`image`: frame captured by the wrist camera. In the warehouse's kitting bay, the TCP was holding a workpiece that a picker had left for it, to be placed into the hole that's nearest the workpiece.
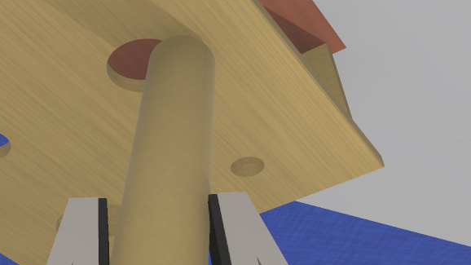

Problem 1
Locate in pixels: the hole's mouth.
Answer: [145, 66]
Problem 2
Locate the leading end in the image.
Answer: [182, 65]
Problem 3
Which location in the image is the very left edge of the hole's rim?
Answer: [106, 70]
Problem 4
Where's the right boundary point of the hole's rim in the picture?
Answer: [184, 62]
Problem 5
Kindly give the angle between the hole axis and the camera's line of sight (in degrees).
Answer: 47
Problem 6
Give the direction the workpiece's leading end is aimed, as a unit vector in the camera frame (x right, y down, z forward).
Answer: [0.16, -0.47, 0.87]
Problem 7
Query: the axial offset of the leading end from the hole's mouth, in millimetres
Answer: 2.5
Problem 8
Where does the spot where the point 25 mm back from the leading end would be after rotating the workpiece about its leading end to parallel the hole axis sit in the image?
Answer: [194, 165]
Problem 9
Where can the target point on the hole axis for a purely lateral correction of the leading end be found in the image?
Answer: [146, 75]
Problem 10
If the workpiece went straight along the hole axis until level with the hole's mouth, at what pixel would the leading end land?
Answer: [180, 56]
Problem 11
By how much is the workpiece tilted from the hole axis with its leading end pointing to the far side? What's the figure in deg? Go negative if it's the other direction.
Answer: +19
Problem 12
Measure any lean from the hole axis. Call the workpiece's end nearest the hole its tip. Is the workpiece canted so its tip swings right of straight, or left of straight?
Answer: Right
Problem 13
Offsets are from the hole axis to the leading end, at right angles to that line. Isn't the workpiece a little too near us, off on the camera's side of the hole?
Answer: Yes
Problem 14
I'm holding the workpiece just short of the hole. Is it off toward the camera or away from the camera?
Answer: It's off toward the camera.
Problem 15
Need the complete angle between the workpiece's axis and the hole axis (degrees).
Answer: 20
